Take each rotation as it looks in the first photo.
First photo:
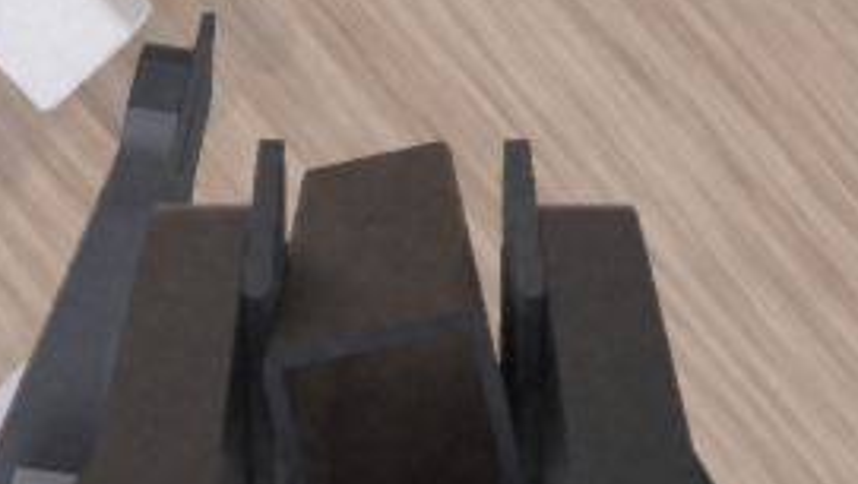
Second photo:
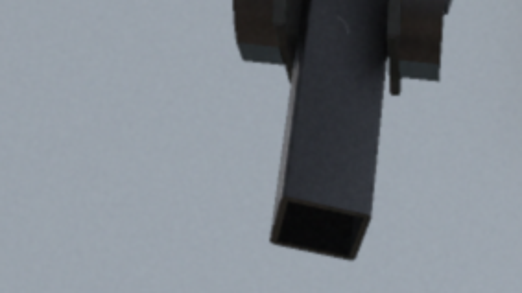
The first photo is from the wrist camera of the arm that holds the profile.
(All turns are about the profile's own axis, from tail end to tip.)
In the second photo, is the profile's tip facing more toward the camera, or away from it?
toward
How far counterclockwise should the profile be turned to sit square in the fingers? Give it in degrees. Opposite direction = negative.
-12
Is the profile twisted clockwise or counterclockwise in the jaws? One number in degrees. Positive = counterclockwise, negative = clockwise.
+12
